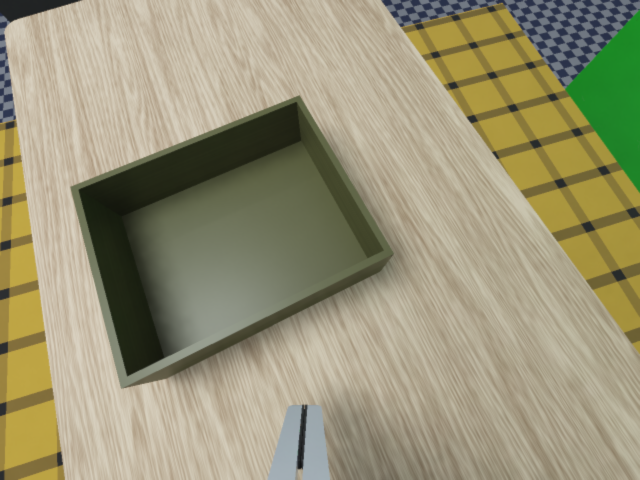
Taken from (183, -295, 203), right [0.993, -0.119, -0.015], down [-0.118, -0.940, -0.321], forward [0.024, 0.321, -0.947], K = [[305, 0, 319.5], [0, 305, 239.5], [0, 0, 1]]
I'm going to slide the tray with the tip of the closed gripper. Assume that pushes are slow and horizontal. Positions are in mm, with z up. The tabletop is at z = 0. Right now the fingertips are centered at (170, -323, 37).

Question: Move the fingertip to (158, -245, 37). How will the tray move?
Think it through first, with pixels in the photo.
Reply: The push goes from (304, 408) to (269, 257).
In the photo, it goes mostly up.
The center of mass is at (238, 235). Projected to the push's height, it's at (227, 222).
The push's line passes right of the center of mass.
Pushing up, right of the center of mass, turns it counterclockwise.
Answer: It slides, and turns counterclockwise by about 5° (seen from above).

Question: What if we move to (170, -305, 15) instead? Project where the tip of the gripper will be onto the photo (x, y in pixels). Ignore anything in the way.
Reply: (304, 364)

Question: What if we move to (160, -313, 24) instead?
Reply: (285, 384)
